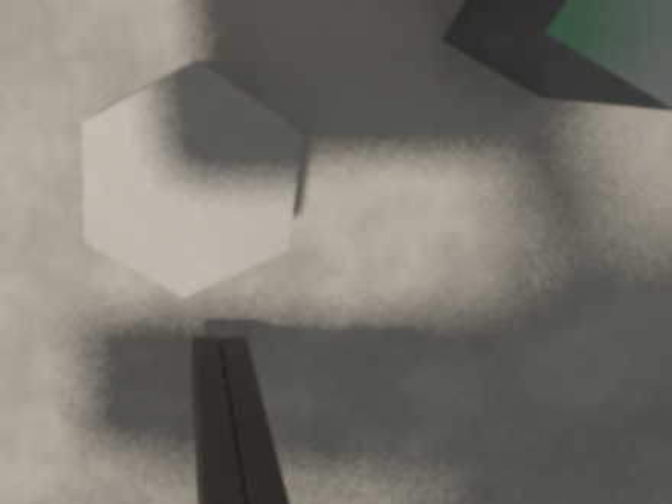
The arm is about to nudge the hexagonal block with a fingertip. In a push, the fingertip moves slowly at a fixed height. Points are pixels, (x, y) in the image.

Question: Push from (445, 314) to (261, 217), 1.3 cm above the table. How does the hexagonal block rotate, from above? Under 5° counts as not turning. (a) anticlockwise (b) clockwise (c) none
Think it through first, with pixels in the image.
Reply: In the image, it goes mostly left.
The center of mass is at (188, 173).
The push's line passes through the center of mass.
Pushing left, through the center of mass, slides it with almost no turn.
Answer: c
